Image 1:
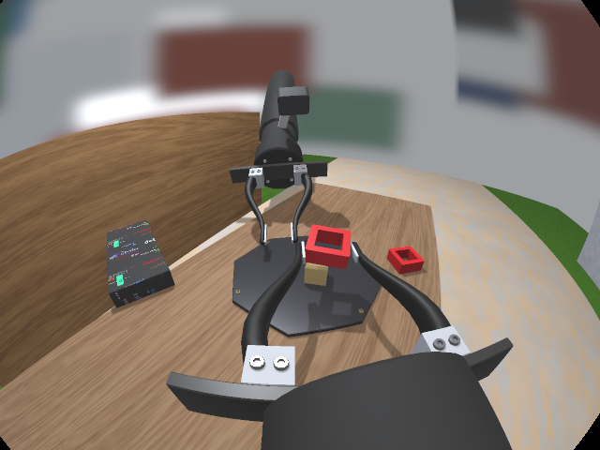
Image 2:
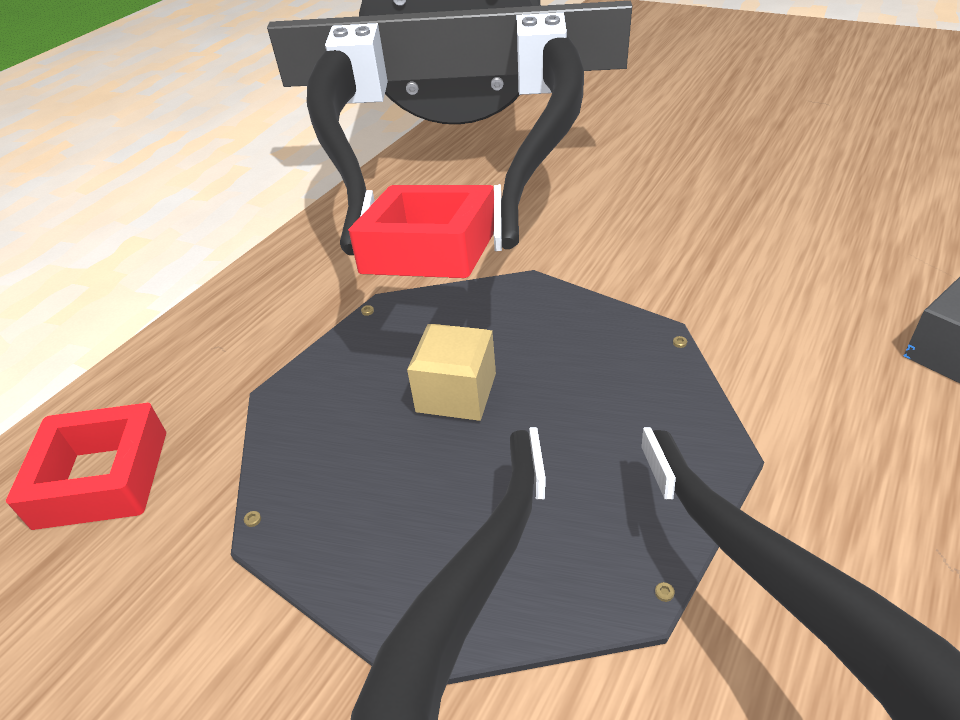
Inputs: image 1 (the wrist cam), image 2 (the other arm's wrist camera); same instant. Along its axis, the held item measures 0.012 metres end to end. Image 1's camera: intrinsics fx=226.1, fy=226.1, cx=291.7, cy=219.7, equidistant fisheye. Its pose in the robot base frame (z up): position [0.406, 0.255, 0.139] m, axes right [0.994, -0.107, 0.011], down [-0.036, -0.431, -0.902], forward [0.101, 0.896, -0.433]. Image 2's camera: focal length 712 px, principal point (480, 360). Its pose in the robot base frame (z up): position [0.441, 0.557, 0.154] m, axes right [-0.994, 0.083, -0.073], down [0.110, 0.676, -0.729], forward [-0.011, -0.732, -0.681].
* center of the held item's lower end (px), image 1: (327, 252)
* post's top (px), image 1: (317, 260)
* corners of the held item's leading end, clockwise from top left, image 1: (310, 236), (348, 243), (346, 269), (303, 262)
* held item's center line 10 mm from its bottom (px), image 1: (329, 241)
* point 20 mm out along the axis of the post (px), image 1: (319, 241)
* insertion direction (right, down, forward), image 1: [-0.01, 0.90, 0.43]
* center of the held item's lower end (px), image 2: (430, 249)
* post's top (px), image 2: (450, 344)
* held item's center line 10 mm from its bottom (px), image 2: (424, 215)
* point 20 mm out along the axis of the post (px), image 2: (442, 286)
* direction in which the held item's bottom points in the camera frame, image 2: [0.10, 0.82, 0.57]
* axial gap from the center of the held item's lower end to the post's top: 20 mm
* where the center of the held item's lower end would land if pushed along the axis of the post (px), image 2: (438, 307)
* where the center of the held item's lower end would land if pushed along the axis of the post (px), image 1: (325, 272)
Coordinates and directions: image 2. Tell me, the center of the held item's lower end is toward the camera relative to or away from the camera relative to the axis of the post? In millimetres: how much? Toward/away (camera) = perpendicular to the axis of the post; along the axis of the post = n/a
17 mm away
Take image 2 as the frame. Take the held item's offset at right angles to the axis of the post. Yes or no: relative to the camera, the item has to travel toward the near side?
Yes
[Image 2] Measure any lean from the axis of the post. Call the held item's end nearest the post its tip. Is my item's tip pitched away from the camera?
No.
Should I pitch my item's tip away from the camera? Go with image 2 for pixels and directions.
Yes.
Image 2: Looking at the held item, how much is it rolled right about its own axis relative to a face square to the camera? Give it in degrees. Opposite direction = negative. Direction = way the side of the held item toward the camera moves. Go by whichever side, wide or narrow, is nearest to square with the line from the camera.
-23
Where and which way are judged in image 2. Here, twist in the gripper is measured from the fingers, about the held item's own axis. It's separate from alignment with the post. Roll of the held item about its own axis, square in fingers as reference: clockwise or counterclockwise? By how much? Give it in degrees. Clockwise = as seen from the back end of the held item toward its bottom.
13° clockwise
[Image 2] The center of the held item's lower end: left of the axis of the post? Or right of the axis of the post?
left
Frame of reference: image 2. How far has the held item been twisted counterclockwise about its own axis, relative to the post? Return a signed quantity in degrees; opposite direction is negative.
-1
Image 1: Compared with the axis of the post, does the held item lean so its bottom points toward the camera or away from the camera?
away
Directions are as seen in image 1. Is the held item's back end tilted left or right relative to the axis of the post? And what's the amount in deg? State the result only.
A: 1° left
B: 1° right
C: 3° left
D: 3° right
D
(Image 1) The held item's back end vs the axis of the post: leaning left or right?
right
